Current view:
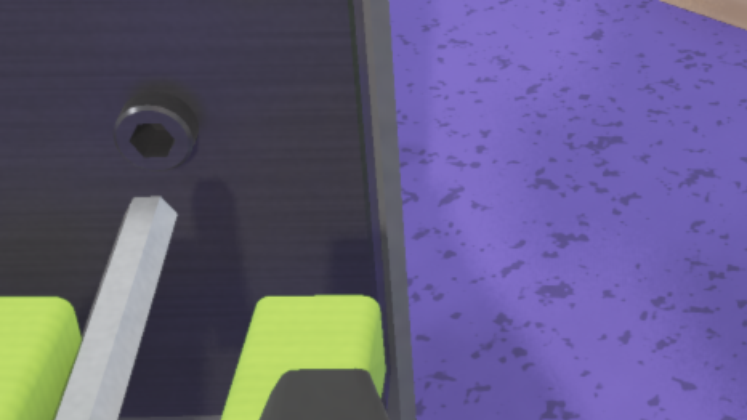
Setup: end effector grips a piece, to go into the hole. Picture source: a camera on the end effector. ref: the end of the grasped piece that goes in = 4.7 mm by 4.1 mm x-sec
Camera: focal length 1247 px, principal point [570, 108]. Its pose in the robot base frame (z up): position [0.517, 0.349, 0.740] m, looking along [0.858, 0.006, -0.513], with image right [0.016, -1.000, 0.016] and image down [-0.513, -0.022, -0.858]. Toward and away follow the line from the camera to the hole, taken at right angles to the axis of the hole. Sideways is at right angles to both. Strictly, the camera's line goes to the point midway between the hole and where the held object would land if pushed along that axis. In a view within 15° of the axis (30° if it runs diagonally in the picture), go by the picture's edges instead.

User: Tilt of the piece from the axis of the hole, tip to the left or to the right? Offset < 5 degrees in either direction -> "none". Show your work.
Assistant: Tip at [151, 213]
20 mm back along its center line: [102, 365]
If it were straight, that would be at [89, 365]
The difference has a component of 11.4 px to the right
At about 13.51 px/mm, that's 11.4 / 13.51 = 0.8 mm
Its tail end leans asin(0.8 / 20) = 2° that way, so its tip points to the left
Answer: none
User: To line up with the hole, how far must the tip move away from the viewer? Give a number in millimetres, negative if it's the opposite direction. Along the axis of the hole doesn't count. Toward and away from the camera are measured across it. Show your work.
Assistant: Tip at [151, 213], hole at [152, 140]
Gap along the axis ≈ 21.8 mm
Pushed straight in, it lands at [200, 92]
Its miss has a component of 61.7 px toward the viewer
Scale that way ≈ 7.83 px/mm
Offset = 61.7 / 7.83 = 7.9 mm
Answer: +7.9
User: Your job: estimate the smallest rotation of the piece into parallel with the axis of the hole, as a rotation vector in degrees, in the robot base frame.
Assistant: [0, 0, -3]
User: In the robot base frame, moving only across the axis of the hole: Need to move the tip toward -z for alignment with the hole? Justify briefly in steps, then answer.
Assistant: Move to the right ≈ -2.6 mm, along [0.06, -0.89, -0.45]
Move away from the viewer ≈ 7.9 mm, along [-0.03, 0.45, -0.89]
z: -2.6 × -0.45 + 7.9 × -0.89 = -5.9 mm
Answer: yes
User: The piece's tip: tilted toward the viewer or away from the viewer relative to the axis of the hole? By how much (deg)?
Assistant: 1 degree away
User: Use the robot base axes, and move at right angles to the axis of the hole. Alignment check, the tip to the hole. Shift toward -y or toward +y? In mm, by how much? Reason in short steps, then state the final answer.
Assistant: Move to the right ≈ -2.6 mm, along [0.06, -0.89, -0.45]
Move away from the viewer ≈ 7.9 mm, along [-0.03, 0.45, -0.89]
y: -2.6 × -0.89 + 7.9 × 0.45 = 5.9 mm
Answer: 5.9 mm +y
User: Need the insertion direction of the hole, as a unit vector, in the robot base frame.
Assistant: [1.00, 0.07, 0.00]
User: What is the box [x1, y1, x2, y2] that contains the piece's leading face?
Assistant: [125, 194, 176, 232]
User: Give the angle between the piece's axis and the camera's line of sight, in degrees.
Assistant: 37
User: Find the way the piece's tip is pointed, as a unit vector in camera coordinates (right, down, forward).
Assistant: [-0.10, -0.51, 0.85]
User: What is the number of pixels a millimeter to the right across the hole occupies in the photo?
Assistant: 9.7
